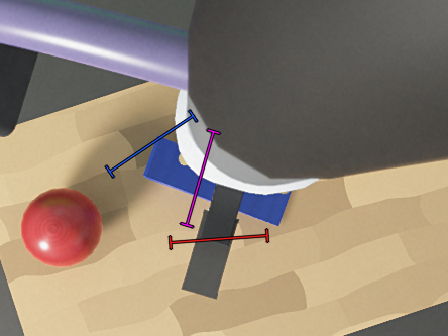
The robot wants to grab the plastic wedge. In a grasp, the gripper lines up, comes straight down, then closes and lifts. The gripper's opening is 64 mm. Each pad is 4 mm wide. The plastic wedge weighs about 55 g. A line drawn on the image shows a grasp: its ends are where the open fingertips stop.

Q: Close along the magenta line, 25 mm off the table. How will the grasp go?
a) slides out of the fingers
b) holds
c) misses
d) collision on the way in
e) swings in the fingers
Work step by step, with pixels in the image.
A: Open fingertips: (186, 225) and (213, 131)
Way in: clear.
The fingers overlap it by 6 mm from their tips.
Width at the pads: 26 mm
Once gripped, the pads press on it head-on.
Weight: about 55 g
Center of mass: (200, 176), 2 mm horizontally from the middle of where it's gripped
The pads can hold that.
Answer: b
